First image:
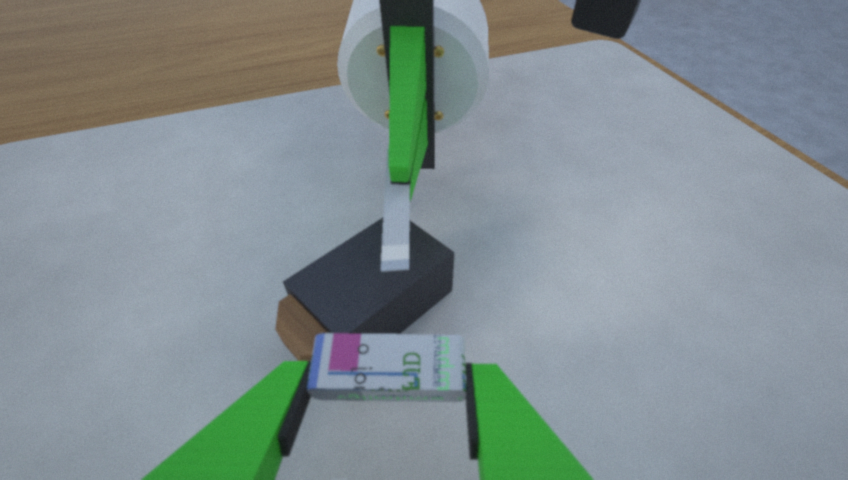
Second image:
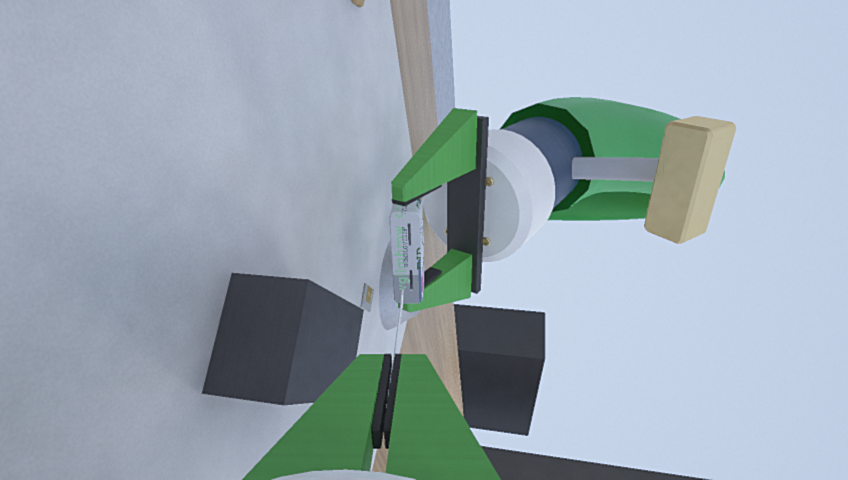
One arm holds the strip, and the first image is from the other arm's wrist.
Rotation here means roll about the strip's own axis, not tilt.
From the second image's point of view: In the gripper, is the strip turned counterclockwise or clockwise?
clockwise
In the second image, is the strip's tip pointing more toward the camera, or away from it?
away
